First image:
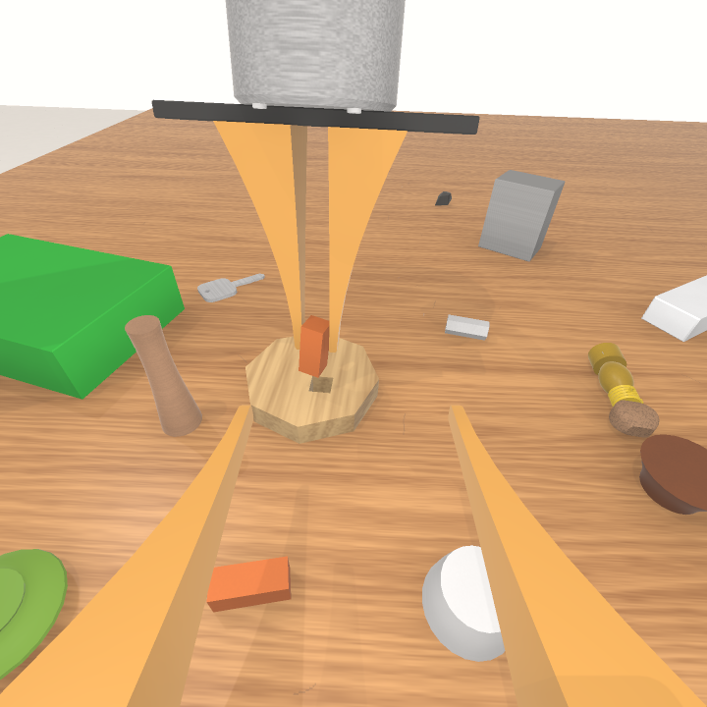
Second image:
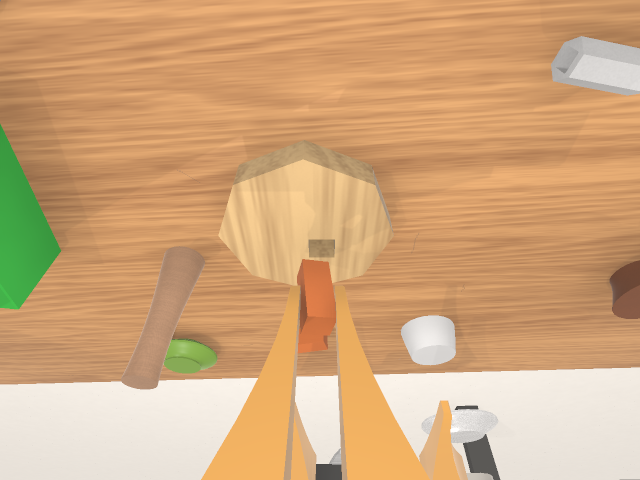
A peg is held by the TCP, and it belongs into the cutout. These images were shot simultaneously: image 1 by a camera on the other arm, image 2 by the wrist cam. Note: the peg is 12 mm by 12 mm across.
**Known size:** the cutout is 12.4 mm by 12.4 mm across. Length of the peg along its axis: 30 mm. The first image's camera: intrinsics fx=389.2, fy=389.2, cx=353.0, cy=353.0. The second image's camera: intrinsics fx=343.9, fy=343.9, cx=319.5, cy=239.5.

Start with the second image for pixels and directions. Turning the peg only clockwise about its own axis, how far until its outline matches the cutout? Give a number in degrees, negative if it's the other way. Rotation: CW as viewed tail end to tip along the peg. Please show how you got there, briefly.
Across its tip, its midline runs from (299, 268) to (325, 270)
Matched to the cutout, that would run from (299, 270) to (325, 268)
So it's rolled about 15° clockwise
=> -15
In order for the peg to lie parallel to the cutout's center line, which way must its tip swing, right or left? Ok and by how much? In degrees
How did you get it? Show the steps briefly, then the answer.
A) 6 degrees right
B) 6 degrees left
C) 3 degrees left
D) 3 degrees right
Tip at (312, 269)
30 mm back along its center line: (319, 326)
If it were straight, that would be at (311, 328)
The difference has a component of 7.7 px right
At about 2.57 px/mm, that's 7.7 / 2.57 = 3.0 mm
Its tail end leans asin(3.0 / 30) = 6° that way, so its tip points left
=> A
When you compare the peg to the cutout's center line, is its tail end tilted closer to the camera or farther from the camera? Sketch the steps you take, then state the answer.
Tip at (312, 269)
30 mm back along its center line: (319, 326)
If it were straight, that would be at (311, 328)
The difference has a component of 2.0 px closer to the camera
At about 1.35 px/mm, that's 2.0 / 1.35 = 1.5 mm
Its tail end leans asin(1.5 / 30) = 3° that way, so its tip points farther from the camera
=> closer
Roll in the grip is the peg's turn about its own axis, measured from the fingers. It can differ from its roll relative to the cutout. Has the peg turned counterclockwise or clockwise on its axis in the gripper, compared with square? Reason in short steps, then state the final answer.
Across its tip, its midline runs from (299, 268) to (325, 270)
Square in the fingers, that would run from (299, 270) to (325, 268)
So it's rolled about 15° clockwise
=> clockwise
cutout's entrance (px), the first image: (321, 384)
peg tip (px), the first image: (313, 368)
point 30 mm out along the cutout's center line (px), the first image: (319, 344)
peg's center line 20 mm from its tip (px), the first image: (315, 339)
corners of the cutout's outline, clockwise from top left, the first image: (312, 375), (333, 377), (330, 393), (308, 391)
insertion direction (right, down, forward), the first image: [-0.03, 0.75, 0.66]
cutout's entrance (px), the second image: (321, 248)
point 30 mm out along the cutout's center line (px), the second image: (322, 301)
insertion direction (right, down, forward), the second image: [0.00, -0.71, 0.71]
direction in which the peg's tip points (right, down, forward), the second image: [-0.10, -0.67, 0.74]
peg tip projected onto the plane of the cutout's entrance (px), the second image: (312, 249)
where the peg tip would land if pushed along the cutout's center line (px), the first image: (313, 384)
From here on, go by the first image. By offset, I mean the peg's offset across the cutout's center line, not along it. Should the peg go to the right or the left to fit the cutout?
It should go to the right.
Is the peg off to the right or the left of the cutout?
It's off to the left.
